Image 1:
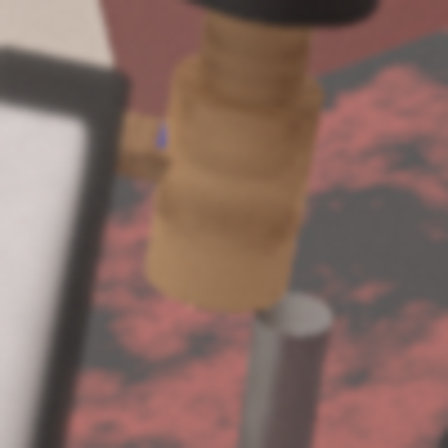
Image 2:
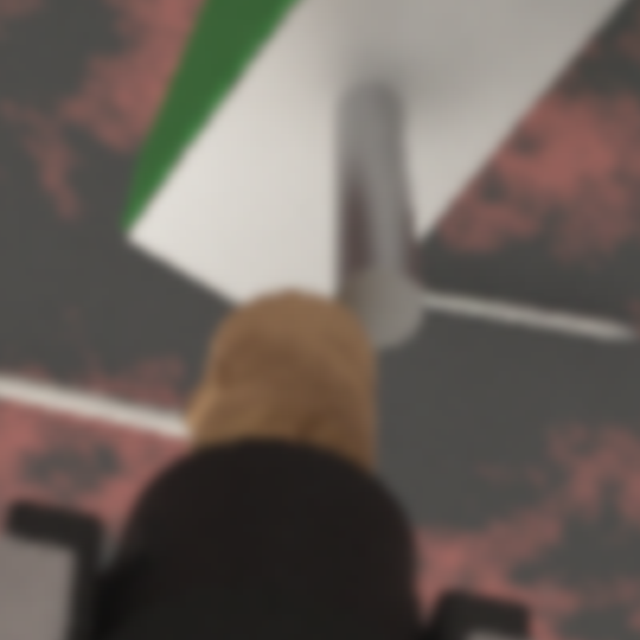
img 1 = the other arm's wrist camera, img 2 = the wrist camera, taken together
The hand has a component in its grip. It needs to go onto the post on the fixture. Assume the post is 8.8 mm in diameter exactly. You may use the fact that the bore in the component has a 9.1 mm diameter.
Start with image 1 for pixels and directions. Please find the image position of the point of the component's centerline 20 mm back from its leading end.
(243, 118)
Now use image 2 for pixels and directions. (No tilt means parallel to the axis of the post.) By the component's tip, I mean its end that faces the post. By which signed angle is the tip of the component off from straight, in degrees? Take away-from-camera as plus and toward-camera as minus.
+4°
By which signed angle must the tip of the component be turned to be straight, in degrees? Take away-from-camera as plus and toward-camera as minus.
-4°
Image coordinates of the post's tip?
(377, 308)
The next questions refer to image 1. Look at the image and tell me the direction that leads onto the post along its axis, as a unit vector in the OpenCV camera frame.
[-0.18, 0.85, 0.49]
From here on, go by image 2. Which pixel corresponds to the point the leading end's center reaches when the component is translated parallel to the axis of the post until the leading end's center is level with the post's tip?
(292, 357)
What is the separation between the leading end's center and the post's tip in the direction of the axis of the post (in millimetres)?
1 mm
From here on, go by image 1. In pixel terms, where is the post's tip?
(293, 313)
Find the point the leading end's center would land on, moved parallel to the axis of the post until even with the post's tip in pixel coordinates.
(215, 284)
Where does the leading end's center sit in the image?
(216, 279)
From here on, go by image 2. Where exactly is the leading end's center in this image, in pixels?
(292, 361)
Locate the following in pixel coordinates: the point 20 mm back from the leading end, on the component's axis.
(280, 466)
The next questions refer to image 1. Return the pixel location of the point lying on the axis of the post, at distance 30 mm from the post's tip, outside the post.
(327, 74)
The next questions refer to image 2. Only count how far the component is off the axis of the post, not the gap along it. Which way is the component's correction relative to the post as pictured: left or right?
Right
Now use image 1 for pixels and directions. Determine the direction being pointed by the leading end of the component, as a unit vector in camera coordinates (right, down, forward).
[-0.22, 0.88, 0.43]
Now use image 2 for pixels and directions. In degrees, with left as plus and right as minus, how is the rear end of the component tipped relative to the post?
+2°
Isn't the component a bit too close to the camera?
No
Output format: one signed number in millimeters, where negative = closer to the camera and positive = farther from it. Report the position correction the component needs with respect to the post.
-6
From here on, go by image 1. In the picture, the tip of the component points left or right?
left
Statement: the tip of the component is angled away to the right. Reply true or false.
false
